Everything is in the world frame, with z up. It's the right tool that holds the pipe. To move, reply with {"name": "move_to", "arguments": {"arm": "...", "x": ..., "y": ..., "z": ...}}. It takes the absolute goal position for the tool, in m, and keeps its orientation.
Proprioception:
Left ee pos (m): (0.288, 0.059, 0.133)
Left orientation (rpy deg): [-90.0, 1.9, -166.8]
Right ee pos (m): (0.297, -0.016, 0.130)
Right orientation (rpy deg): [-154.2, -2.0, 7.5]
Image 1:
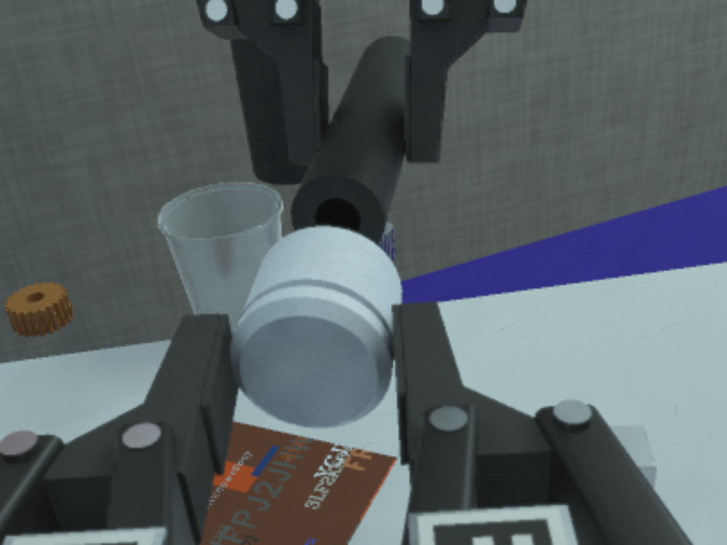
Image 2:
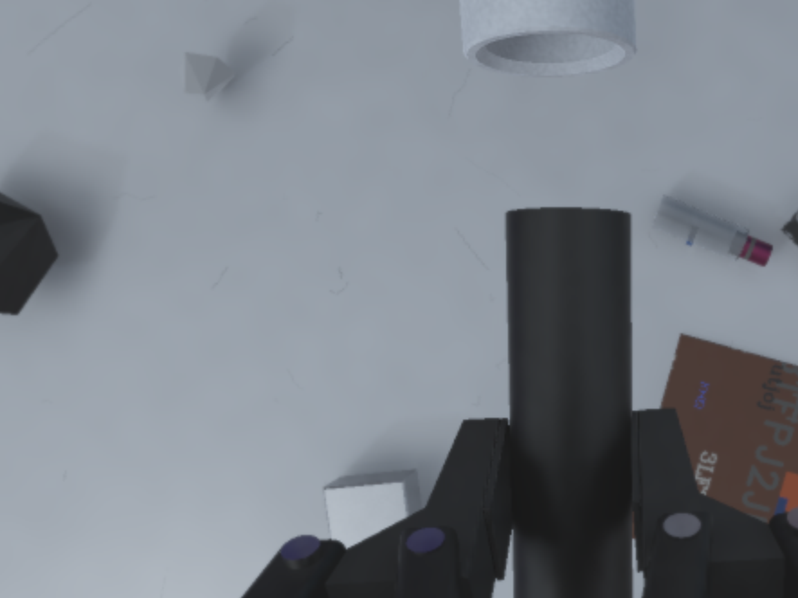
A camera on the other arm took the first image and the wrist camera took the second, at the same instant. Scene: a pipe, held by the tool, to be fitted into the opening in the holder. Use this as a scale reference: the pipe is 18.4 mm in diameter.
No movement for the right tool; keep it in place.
{"name": "move_to", "arguments": {"arm": "right", "x": 0.297, "y": -0.016, "z": 0.130}}
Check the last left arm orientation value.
[-90.0, 1.9, -166.8]
